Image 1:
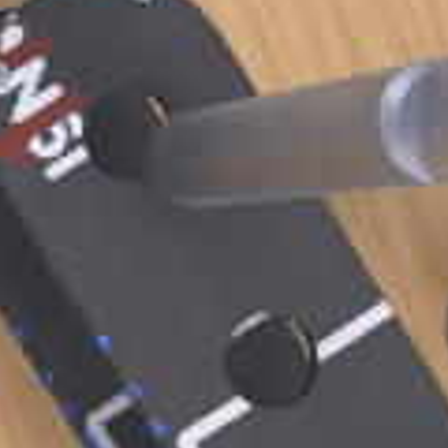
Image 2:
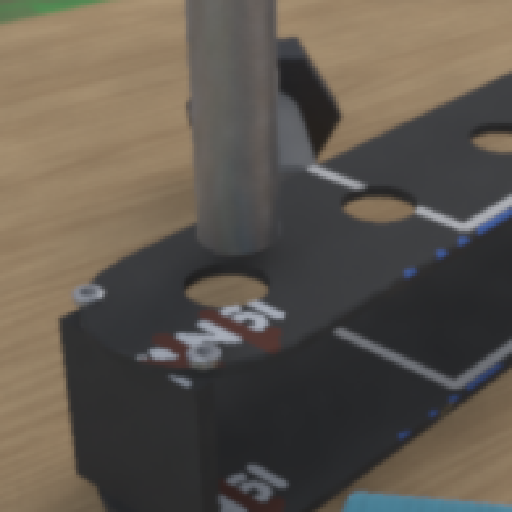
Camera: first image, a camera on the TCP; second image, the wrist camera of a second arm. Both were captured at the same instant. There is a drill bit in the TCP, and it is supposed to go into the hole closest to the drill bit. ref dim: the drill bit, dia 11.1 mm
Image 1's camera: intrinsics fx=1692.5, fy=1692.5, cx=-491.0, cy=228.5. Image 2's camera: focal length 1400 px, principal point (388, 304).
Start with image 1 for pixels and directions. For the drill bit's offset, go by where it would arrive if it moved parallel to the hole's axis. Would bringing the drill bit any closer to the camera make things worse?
No

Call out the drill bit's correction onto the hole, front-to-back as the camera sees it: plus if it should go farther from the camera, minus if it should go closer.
-5 mm

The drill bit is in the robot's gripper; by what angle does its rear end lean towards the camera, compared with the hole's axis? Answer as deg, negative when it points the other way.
0

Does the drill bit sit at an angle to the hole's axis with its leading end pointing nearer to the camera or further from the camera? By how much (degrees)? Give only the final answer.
0 deg

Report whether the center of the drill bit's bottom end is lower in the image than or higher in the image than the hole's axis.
lower

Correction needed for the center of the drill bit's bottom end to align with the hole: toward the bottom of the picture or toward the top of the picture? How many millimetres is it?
4 mm up
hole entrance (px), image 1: (129, 134)
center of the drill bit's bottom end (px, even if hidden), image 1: (190, 159)
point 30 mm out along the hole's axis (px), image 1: (257, 108)
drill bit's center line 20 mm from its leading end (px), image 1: (279, 145)
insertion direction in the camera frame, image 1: [-0.06, 0.03, 1.00]
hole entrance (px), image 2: (226, 284)
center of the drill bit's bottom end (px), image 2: (239, 241)
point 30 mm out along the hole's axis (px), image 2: (218, 67)
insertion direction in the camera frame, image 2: [-0.02, 0.86, 0.52]
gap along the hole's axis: 3 mm
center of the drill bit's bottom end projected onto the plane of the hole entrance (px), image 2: (239, 259)
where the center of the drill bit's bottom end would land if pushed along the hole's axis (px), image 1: (179, 161)
